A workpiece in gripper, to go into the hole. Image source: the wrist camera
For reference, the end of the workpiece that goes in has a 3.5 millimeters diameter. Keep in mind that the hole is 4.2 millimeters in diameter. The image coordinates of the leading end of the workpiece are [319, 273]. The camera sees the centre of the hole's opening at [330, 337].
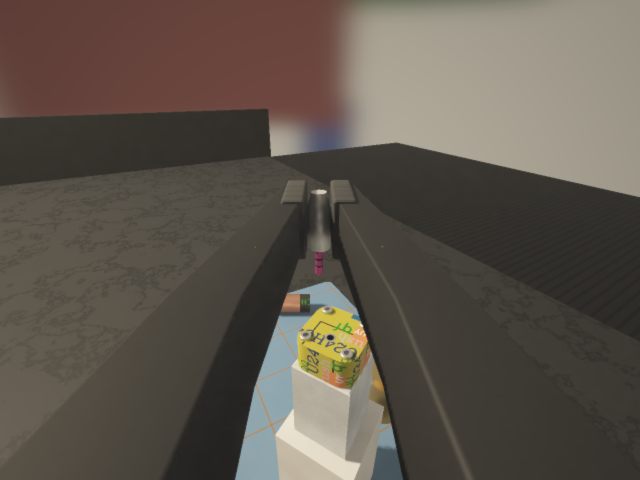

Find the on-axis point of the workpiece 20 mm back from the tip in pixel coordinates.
[319, 234]
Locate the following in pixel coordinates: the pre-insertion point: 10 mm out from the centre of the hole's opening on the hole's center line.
[330, 323]
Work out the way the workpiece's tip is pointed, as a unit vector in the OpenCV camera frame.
[0.00, 0.90, 0.43]
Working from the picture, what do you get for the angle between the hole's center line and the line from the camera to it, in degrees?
45
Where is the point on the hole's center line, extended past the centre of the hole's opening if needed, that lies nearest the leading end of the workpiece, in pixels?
[332, 273]
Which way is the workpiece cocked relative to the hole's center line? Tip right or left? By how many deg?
1° right
